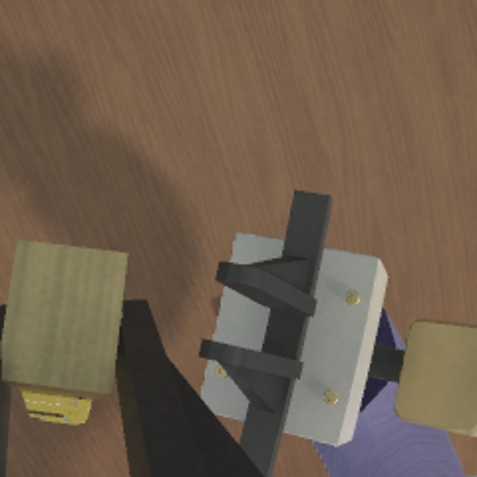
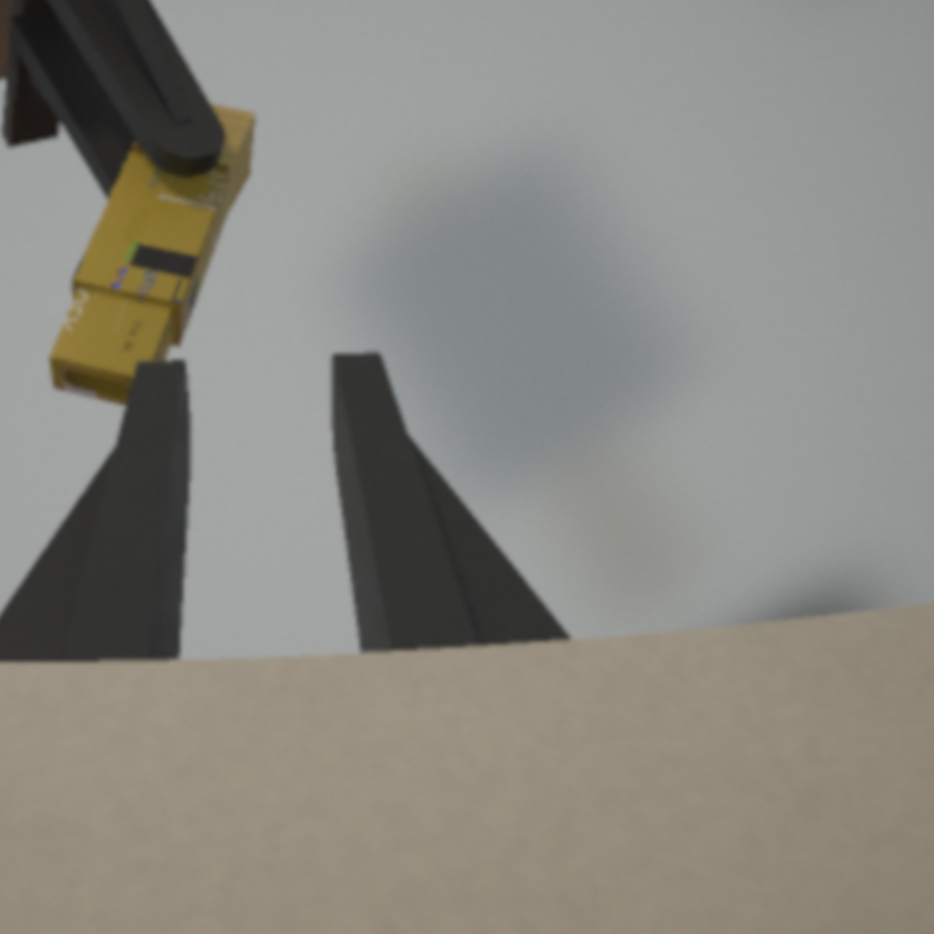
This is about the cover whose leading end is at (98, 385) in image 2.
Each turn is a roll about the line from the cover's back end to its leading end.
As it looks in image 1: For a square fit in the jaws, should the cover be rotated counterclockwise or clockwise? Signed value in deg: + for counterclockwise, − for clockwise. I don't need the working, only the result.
10
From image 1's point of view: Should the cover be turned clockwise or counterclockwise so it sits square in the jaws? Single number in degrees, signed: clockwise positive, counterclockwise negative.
-10
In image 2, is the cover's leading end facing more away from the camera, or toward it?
Toward
